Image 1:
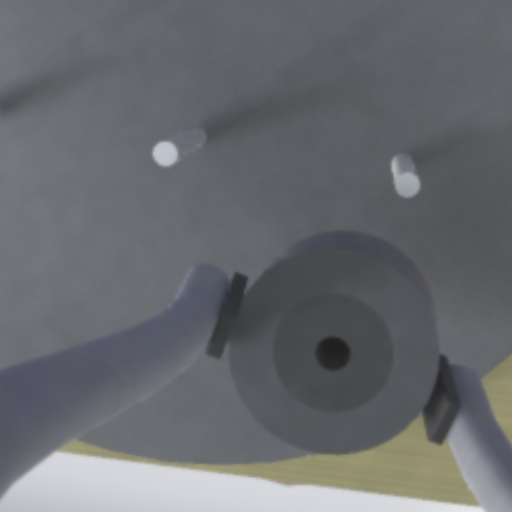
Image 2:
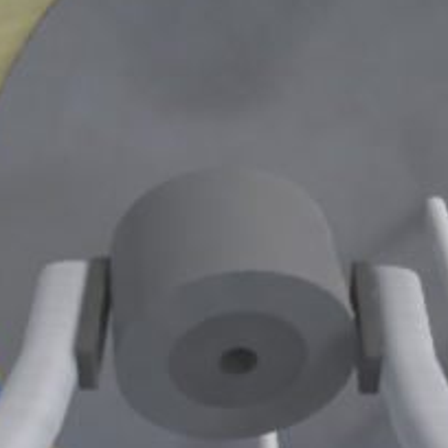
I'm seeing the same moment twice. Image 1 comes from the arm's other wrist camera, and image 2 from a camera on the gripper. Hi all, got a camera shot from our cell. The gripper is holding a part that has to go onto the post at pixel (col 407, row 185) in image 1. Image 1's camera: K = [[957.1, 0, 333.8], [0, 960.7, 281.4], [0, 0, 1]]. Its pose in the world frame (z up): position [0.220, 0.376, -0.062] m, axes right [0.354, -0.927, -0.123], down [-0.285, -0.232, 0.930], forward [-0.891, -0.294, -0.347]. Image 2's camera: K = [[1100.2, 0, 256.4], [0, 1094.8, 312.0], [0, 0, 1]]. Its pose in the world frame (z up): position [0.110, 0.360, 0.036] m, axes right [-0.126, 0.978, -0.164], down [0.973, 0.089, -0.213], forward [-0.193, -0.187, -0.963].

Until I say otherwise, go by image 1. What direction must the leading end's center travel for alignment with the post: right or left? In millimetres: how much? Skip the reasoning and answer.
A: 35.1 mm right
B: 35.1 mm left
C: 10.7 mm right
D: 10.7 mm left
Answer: C
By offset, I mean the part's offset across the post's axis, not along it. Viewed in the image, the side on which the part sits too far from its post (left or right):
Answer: Left
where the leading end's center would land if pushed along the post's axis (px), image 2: [219, 246]
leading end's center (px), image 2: [220, 252]
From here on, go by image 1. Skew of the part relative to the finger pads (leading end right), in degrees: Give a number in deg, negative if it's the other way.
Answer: +7
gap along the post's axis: 1.3 mm
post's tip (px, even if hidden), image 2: [214, 373]
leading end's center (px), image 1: [343, 321]
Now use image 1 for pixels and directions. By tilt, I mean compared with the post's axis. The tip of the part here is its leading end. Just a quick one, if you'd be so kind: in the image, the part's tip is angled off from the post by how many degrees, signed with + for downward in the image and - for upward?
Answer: +4°
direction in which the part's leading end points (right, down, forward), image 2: [-0.13, -0.69, 0.71]
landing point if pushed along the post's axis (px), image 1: [343, 319]
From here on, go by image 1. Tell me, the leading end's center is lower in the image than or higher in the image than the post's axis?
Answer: lower
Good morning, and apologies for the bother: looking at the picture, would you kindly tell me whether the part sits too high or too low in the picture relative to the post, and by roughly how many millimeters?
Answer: Too low, by 23.6 mm
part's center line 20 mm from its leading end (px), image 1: [333, 350]
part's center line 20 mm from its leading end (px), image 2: [236, 351]
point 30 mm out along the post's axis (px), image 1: [415, 216]
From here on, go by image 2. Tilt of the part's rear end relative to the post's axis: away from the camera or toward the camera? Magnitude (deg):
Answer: away, 3 degrees
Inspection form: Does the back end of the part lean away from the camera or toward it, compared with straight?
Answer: The back end leans 3° away from the camera.
